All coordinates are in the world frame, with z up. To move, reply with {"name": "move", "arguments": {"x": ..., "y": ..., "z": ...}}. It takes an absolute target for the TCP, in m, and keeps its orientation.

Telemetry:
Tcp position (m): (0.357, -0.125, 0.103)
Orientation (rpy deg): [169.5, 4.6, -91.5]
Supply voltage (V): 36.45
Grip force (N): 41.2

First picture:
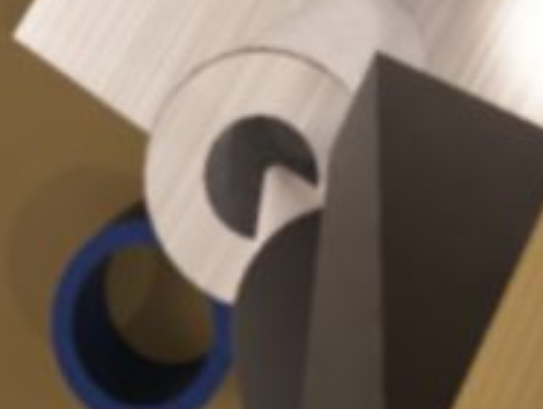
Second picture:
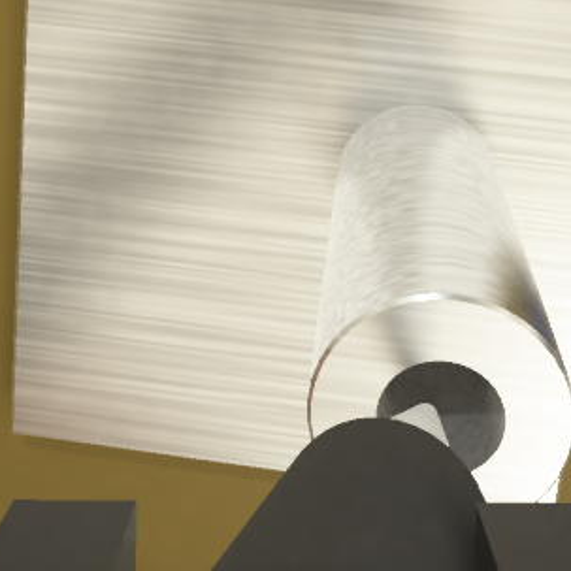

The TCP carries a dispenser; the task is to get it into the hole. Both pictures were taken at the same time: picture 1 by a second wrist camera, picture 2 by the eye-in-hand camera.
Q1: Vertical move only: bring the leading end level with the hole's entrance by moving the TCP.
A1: {"name": "move", "arguments": {"x": 0.357, "y": -0.125, "z": 0.101}}
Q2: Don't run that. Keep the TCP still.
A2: {"name": "move", "arguments": {"x": 0.357, "y": -0.125, "z": 0.103}}
